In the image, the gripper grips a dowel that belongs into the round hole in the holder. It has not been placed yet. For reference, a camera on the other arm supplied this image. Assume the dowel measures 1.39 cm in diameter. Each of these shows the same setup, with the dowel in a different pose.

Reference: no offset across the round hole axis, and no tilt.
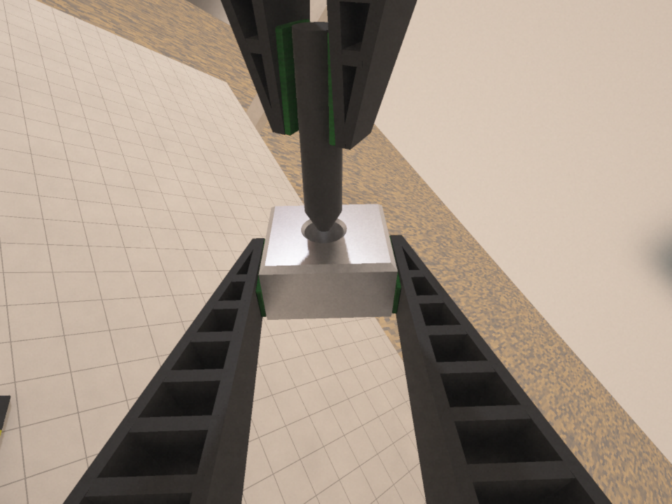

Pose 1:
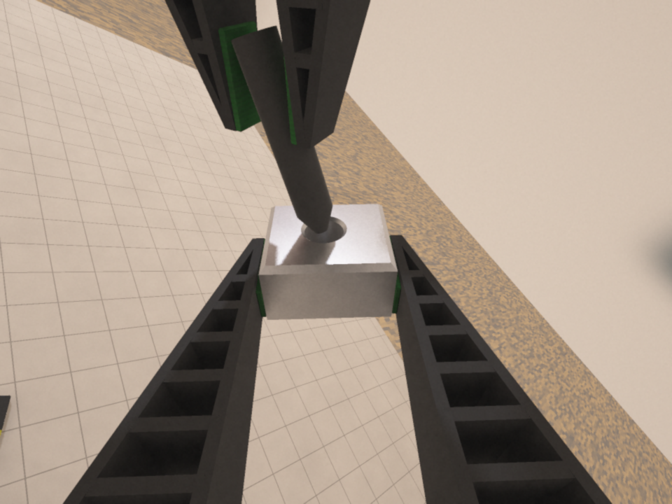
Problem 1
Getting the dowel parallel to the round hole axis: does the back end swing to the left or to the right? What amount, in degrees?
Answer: 15 degrees right
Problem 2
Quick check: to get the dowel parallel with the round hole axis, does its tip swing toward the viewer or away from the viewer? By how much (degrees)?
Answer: 9 degrees away
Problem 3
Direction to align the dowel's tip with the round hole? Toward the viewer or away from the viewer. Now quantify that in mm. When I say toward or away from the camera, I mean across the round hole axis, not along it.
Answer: 1.9 mm away
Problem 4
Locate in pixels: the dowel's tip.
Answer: (321, 229)

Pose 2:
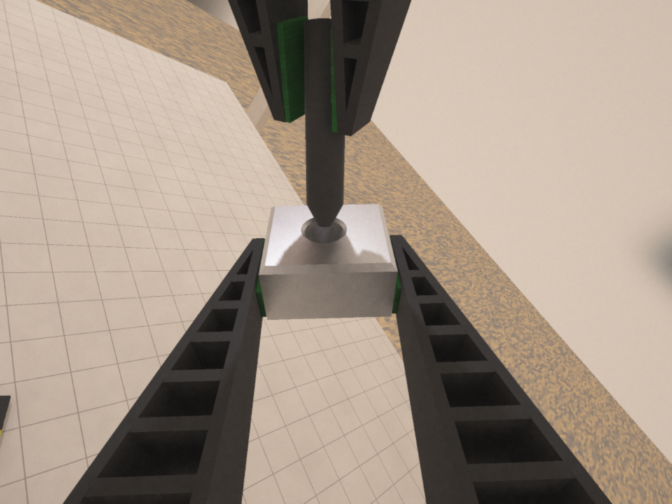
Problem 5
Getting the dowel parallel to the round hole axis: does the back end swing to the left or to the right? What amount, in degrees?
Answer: 2 degrees left
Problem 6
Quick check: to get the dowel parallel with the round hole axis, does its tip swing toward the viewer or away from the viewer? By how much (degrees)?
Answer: 18 degrees away
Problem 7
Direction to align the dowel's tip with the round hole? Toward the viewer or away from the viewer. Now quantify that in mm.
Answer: 0.2 mm toward
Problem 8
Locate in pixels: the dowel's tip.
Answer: (324, 225)

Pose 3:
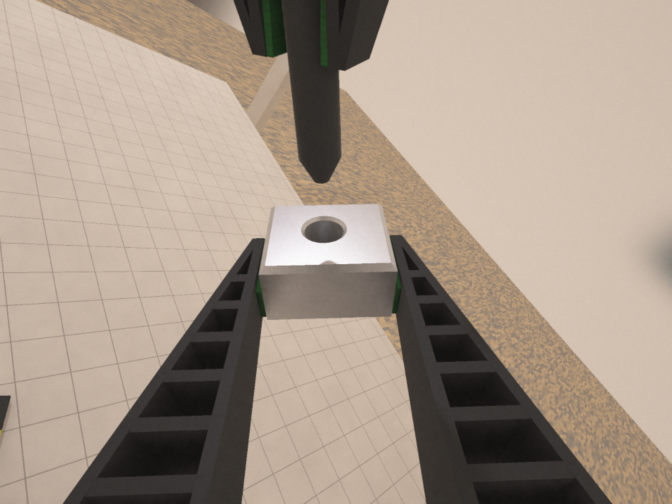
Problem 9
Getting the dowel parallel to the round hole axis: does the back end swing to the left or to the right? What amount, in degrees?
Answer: 2 degrees right
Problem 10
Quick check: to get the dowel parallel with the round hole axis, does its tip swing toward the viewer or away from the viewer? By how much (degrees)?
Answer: 1 degree away
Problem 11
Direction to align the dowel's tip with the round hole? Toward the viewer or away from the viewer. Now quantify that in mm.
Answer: 3.7 mm away
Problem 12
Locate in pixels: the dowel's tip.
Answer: (321, 179)

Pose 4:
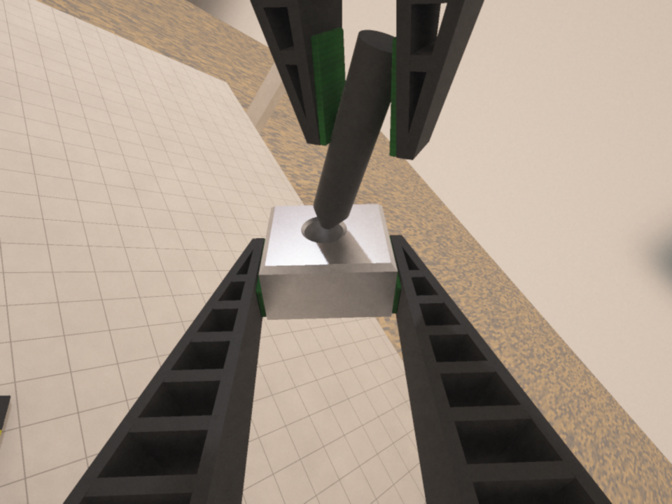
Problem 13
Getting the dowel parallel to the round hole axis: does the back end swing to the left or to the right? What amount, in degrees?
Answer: 14 degrees left
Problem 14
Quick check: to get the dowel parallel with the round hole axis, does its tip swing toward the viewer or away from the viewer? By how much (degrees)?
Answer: 9 degrees toward
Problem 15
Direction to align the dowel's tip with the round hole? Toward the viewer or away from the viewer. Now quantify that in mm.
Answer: 1.7 mm toward
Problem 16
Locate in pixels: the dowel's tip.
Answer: (326, 224)
